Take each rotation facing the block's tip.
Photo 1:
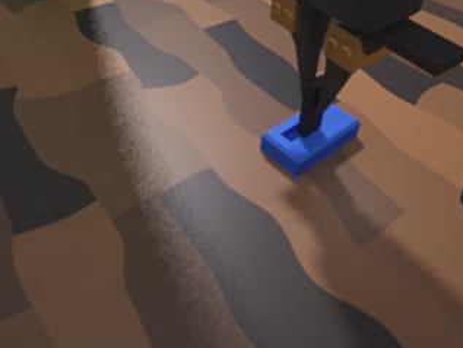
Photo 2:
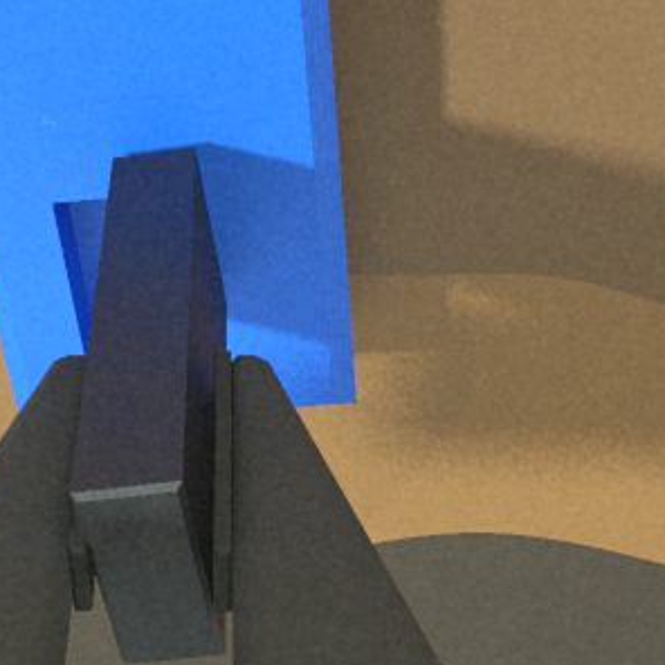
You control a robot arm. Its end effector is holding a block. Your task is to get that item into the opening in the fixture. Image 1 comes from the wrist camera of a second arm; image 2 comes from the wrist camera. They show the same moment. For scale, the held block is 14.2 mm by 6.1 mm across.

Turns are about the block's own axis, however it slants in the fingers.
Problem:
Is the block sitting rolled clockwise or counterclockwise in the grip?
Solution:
clockwise
